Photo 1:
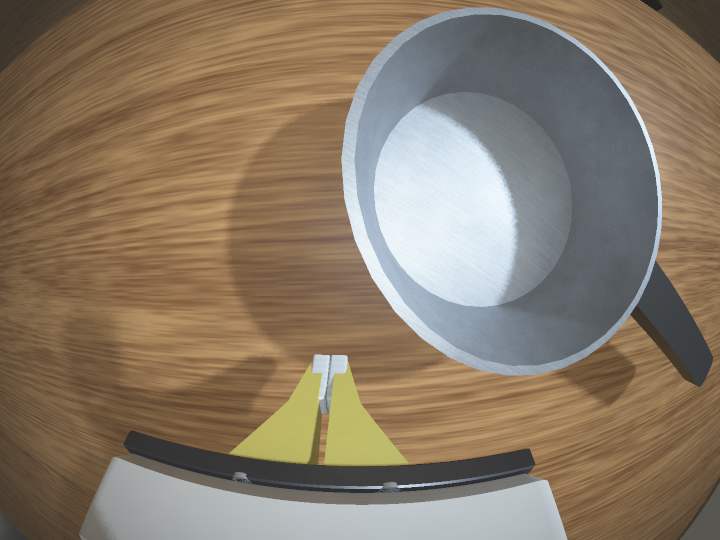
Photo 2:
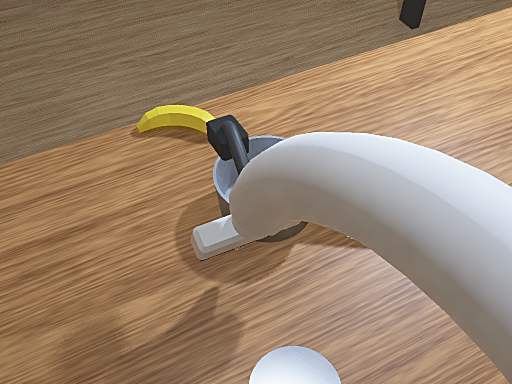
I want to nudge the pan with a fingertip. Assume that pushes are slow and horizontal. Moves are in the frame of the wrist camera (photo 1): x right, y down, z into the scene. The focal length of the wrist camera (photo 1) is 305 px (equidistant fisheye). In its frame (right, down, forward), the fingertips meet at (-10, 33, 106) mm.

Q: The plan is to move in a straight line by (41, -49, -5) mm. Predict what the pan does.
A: It slides, and turns clockwise by about 5° (seen from above).
